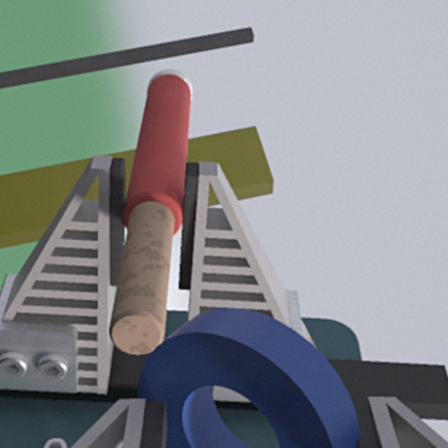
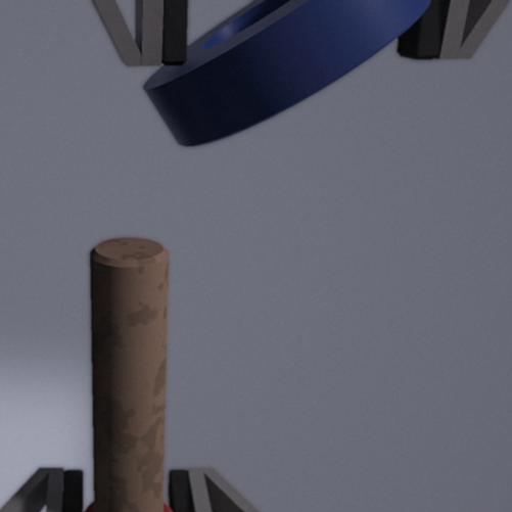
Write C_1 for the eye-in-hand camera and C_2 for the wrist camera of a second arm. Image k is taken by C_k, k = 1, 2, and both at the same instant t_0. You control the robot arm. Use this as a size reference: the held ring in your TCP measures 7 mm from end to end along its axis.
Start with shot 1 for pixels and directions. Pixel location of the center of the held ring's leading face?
(258, 406)
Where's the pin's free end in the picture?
(136, 334)
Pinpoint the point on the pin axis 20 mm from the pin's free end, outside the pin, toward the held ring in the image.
(122, 436)
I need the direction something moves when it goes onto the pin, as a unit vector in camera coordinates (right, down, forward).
[0.02, -0.46, 0.89]
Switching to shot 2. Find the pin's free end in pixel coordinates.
(129, 247)
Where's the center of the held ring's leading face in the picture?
(296, 70)
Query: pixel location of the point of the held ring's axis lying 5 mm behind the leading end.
(272, 26)
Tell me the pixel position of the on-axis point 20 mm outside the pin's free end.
(129, 46)
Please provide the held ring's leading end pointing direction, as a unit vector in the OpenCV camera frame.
[0.55, 0.80, 0.25]
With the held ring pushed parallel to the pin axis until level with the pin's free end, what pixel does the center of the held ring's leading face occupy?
(284, 234)
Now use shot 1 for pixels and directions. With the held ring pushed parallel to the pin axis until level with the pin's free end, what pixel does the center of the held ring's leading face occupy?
(252, 321)
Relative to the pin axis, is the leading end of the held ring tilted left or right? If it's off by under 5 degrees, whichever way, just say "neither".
right
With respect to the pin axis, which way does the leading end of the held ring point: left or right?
right
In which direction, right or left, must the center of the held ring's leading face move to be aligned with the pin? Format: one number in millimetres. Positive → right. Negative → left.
-16.8
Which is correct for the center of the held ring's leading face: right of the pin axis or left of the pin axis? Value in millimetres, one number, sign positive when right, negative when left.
16.8
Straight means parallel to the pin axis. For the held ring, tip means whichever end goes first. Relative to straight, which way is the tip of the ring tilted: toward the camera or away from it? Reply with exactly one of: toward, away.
away
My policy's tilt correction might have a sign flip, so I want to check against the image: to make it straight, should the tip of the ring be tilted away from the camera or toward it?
The tip should be tilted toward the camera.
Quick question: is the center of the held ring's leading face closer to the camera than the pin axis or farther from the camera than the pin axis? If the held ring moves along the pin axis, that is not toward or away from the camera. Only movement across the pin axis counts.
closer
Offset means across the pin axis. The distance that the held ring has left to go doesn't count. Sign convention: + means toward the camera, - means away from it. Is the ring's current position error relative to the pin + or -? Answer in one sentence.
The error is +.
